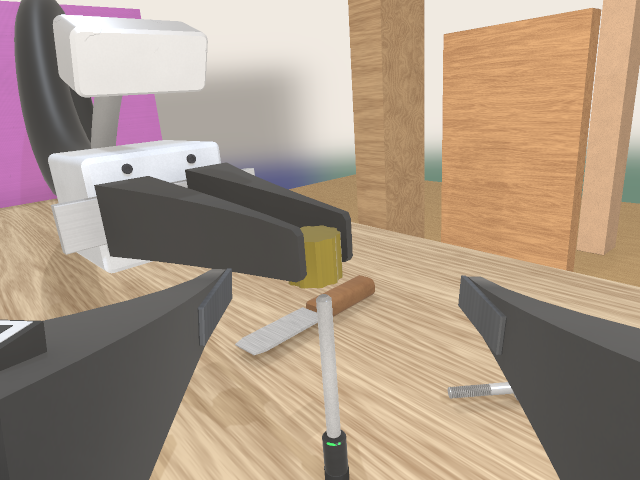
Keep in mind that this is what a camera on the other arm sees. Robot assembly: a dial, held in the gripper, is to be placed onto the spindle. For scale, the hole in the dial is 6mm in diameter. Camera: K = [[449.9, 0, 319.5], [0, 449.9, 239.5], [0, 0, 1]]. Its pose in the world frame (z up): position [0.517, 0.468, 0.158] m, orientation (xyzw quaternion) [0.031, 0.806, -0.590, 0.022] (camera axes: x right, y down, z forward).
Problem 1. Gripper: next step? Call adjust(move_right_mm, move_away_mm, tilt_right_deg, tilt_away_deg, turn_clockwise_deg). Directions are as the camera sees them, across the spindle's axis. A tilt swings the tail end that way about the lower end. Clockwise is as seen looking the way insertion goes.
adjust(2.6, 2.4, 0, 0, 0)

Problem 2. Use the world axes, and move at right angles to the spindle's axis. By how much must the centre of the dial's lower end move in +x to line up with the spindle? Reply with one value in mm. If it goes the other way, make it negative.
-2.6

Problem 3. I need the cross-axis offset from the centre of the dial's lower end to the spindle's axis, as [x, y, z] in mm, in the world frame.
[-2.6, -2.5, 0.0]

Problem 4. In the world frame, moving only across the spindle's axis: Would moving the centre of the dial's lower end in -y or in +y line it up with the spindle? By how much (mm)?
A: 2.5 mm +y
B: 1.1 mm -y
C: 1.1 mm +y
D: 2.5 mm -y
D

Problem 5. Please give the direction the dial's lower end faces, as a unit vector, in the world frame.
[0.00, 0.00, -1.00]
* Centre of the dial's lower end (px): (314, 277)
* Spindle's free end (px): (323, 295)
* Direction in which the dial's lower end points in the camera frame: [0.07, 0.95, 0.30]

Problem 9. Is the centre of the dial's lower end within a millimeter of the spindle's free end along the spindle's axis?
No
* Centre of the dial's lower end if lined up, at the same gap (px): (321, 274)
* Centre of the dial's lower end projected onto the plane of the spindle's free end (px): (316, 299)
